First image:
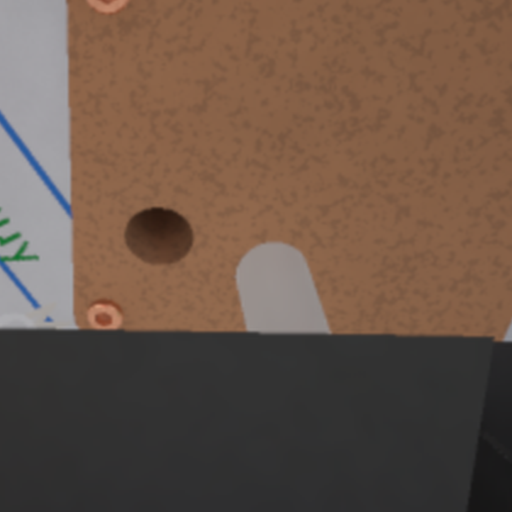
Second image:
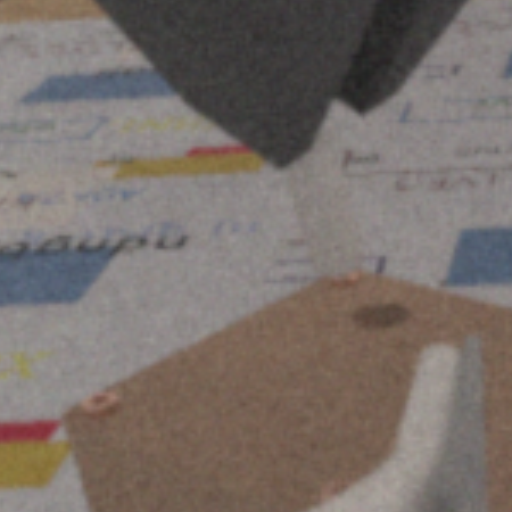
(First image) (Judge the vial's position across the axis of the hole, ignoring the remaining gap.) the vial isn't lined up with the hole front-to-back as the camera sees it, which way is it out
forward, toward the camera
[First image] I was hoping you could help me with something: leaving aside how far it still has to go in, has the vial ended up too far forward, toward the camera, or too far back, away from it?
forward
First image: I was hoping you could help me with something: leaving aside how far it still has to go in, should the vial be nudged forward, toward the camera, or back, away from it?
back
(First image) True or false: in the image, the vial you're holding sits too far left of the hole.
False
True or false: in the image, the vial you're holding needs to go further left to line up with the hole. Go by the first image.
True
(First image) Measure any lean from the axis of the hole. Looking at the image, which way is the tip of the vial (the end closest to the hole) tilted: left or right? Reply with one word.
left
